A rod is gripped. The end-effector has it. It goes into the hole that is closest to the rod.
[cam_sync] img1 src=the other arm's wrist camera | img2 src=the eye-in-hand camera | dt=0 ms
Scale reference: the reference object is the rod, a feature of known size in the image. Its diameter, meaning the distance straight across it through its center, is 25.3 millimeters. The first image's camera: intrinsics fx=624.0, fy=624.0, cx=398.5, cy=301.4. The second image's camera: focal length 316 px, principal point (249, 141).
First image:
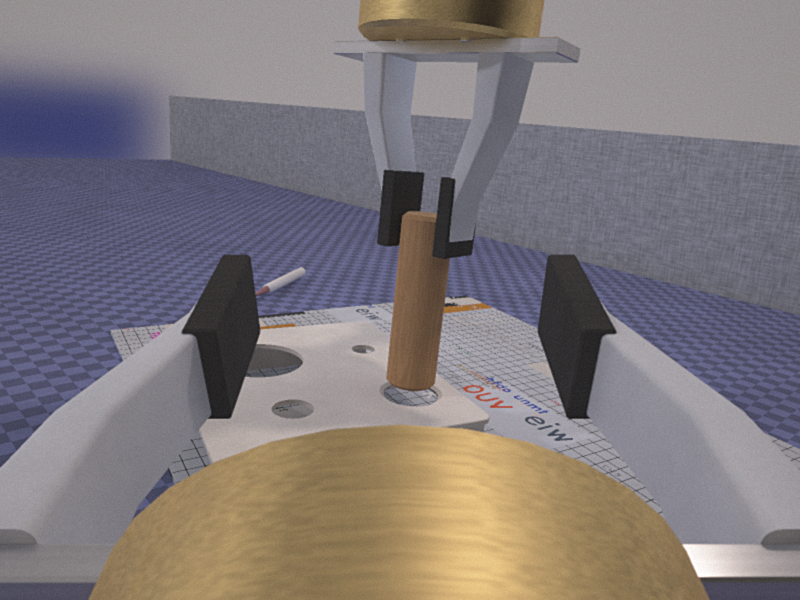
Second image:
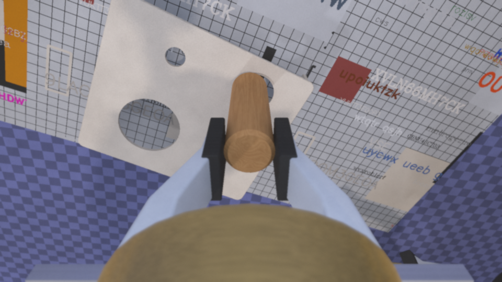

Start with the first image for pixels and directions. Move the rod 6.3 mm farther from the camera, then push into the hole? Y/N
No. That move goes the wrong way. Swing the rod's back end 2.9 deg closer to the camera, pivoting on its leading end. Shift the rod 6.3 mm closer to the camera. Then slide it straight in.
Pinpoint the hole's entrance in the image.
(410, 392)
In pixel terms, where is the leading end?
(410, 383)
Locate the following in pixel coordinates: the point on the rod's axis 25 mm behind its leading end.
(415, 336)
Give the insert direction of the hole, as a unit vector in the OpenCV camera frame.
[-0.08, 0.96, 0.29]
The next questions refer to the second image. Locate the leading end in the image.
(249, 88)
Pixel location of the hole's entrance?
(255, 93)
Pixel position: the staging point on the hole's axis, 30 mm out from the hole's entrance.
(256, 112)
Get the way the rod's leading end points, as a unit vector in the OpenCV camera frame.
[0.00, -0.51, 0.86]
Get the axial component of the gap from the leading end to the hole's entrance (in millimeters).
2.1
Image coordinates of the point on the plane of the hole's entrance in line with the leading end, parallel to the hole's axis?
(249, 87)
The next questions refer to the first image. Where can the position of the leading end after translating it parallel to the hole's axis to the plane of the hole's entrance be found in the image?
(409, 386)
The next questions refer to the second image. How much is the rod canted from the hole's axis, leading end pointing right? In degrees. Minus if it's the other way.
+0.5
